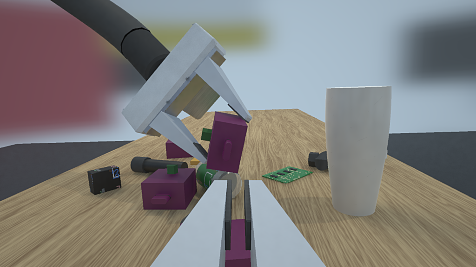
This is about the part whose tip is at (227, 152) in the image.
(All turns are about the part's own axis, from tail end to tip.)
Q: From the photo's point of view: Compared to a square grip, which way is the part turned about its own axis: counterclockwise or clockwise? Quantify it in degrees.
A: Counterclockwise, 31°
